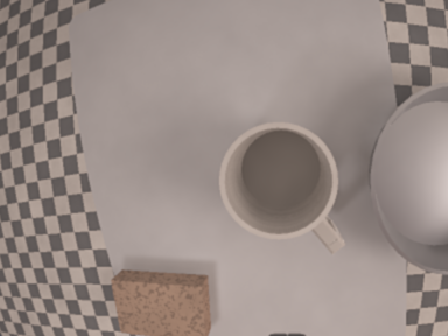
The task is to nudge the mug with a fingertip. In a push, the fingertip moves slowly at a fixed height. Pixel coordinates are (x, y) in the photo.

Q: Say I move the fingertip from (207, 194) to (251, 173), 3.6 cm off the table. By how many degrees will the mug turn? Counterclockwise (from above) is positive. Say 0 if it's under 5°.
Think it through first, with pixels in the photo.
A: In the photo, it goes mostly right.
The center of mass is at (285, 179).
The push's line passes above the center of mass.
Pushing right, above the center of mass, turns it clockwise.
Answer: -17
